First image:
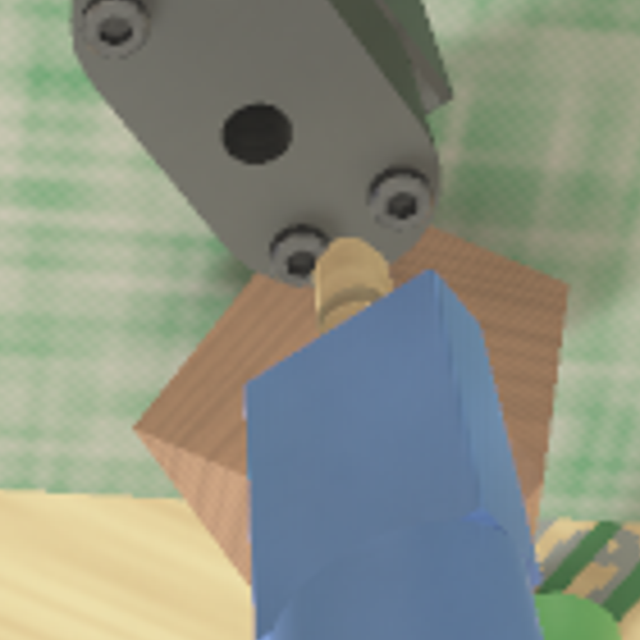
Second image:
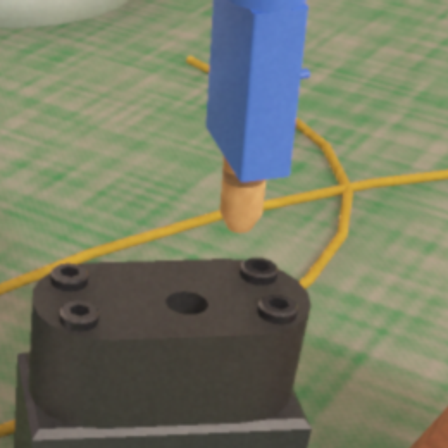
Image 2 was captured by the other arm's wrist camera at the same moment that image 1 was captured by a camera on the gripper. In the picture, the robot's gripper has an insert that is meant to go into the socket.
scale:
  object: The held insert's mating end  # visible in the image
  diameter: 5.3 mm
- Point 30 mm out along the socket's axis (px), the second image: [217, 84]
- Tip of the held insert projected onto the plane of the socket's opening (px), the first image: [331, 171]
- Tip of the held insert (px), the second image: [239, 226]
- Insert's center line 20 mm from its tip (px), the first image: [376, 462]

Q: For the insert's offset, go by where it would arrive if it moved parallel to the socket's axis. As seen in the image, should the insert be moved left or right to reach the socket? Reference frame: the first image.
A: Left

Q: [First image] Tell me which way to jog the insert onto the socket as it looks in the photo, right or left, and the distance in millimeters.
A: Left, 5.2 millimeters

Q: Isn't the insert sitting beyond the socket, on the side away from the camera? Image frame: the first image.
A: Yes
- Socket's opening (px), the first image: [257, 134]
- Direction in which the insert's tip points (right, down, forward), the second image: [0.06, 0.77, 0.63]
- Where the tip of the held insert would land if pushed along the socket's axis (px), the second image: [229, 289]

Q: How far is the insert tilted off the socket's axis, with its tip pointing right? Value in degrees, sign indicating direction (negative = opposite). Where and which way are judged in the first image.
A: +2

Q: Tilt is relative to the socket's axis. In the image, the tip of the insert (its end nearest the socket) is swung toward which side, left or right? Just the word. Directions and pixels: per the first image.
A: right
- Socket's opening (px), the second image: [186, 303]

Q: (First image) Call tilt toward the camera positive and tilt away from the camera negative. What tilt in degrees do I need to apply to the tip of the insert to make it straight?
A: +4°
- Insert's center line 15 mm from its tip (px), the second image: [248, 118]
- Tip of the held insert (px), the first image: [348, 254]
